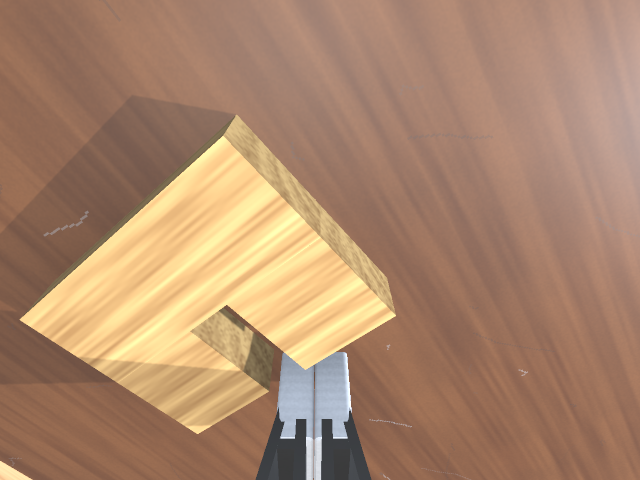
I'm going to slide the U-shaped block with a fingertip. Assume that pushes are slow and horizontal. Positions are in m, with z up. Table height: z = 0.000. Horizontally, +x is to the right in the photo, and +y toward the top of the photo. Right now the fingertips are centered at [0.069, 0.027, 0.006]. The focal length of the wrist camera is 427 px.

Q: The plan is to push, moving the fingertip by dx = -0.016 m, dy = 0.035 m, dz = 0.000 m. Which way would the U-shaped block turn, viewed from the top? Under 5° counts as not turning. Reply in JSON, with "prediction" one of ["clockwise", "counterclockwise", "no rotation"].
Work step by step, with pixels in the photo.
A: The push goes from [314, 374] to [252, 279].
In the photo, it goes mostly up.
The center of mass is at [210, 294]. Projected to the push's height, it's at [211, 289].
The push's line passes right of the center of mass.
Pushing up, right of the center of mass, turns it counterclockwise.
Answer: {"prediction": "counterclockwise"}
